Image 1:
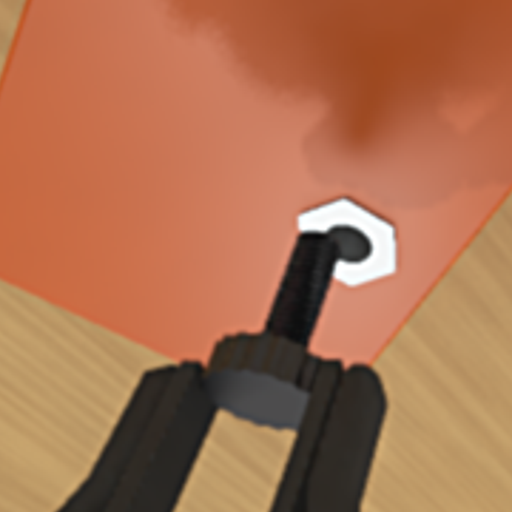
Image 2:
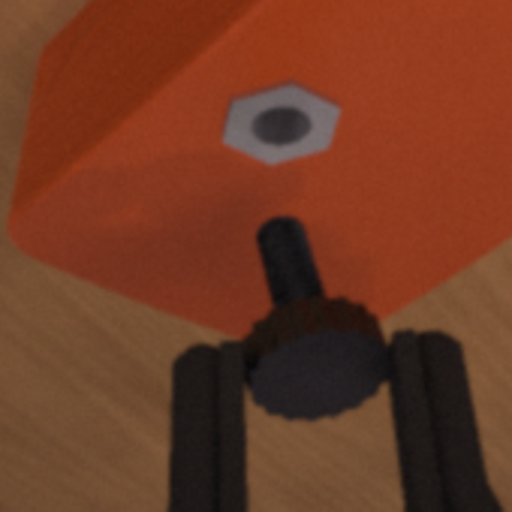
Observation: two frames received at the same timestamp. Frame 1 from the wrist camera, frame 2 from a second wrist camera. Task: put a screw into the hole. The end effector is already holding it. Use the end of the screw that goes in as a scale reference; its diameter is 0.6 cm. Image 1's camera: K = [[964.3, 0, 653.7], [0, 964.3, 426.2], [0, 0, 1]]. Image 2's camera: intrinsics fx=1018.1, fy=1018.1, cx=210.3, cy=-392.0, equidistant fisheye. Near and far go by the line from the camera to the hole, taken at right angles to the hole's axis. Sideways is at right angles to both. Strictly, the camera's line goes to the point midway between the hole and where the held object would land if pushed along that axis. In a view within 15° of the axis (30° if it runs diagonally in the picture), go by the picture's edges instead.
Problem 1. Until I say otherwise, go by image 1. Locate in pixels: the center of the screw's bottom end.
(320, 242)

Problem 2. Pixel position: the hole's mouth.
(348, 244)

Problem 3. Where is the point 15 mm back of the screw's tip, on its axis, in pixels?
(286, 336)

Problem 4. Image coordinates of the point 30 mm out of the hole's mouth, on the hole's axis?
(294, 388)

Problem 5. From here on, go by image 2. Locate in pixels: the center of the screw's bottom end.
(280, 232)

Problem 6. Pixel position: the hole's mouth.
(281, 126)

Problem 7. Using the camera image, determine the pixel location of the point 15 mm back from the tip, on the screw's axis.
(303, 316)

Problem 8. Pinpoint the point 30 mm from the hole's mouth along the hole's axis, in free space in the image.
(296, 338)

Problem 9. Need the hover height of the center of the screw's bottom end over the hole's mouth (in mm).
10.6

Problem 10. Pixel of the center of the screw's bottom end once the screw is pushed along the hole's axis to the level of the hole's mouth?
(276, 166)

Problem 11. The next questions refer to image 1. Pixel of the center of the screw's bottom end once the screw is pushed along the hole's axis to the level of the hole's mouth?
(338, 197)

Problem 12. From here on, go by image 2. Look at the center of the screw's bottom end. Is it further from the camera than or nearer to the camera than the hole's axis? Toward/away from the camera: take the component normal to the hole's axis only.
further

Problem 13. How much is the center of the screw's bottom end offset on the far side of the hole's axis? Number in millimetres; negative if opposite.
7.7

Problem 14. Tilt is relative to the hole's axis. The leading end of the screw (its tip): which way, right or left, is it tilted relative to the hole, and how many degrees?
Left, 7.3°

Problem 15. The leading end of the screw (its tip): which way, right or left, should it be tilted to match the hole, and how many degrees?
Right, 7.3°

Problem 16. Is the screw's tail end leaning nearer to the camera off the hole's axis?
yes
